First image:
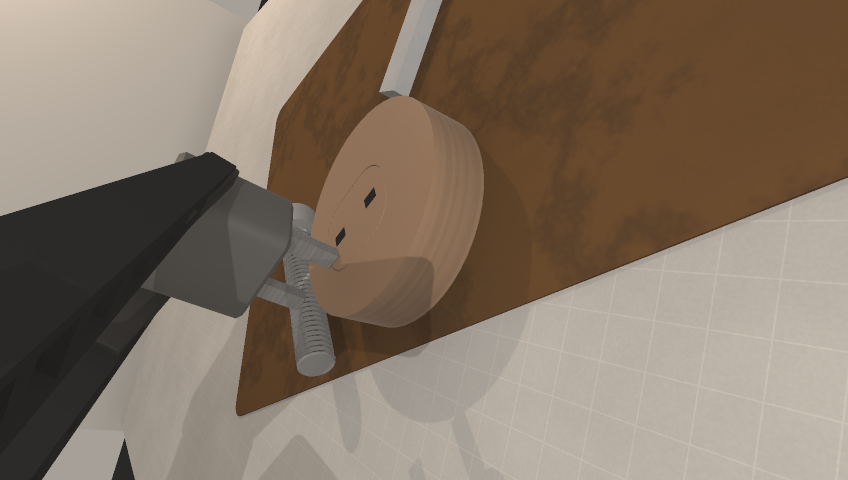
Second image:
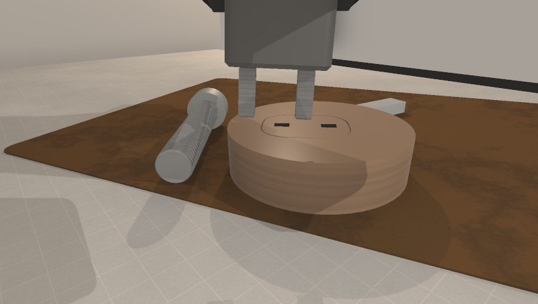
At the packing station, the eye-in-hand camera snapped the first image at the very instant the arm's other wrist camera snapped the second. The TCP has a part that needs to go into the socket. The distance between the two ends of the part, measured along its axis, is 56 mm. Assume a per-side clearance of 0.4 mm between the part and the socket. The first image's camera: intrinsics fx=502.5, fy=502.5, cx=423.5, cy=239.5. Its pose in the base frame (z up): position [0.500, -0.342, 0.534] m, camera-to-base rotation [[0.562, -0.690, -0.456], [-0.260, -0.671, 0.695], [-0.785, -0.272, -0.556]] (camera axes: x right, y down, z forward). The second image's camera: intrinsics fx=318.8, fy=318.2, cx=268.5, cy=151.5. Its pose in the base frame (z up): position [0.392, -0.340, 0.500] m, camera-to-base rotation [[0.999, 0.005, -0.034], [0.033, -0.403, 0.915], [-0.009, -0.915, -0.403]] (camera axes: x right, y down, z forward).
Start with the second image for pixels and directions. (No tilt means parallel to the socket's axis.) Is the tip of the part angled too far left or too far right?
Too far left
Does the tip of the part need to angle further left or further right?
Further right
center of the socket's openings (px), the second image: [305, 125]
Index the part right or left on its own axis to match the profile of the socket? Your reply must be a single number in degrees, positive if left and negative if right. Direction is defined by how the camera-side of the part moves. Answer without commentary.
+5
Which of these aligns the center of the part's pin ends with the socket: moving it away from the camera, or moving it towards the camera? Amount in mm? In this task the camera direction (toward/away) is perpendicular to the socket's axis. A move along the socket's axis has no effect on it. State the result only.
away, 24 mm
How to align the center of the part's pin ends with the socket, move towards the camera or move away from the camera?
away
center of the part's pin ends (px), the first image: [317, 281]
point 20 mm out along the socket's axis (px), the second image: [306, 82]
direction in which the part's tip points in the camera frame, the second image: [-0.04, 0.96, 0.27]
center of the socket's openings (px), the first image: [354, 218]
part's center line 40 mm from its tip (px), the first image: [202, 234]
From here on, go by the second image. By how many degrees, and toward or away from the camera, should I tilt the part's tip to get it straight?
8 degrees, away from the camera.
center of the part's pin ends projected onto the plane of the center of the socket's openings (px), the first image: [346, 288]
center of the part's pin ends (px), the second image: [274, 117]
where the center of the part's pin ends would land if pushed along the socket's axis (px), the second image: [274, 144]
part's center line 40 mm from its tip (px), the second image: [280, 6]
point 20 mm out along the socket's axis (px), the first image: [306, 201]
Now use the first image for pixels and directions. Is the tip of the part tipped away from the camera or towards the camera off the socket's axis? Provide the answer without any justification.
towards
